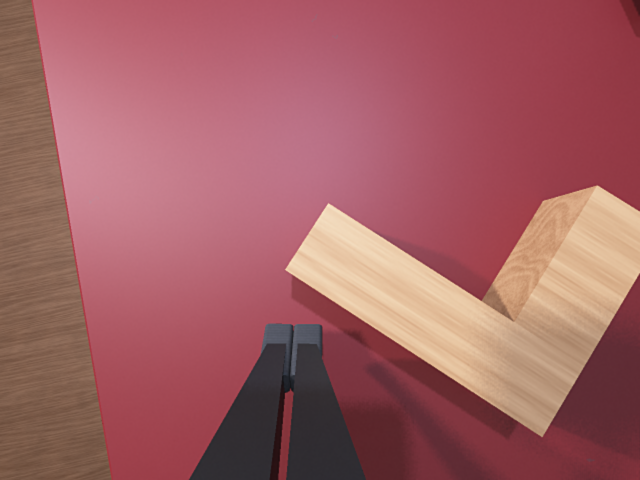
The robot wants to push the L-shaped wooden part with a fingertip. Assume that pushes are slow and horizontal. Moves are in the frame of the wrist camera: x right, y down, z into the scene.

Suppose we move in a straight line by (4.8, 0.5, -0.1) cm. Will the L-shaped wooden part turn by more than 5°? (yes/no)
no
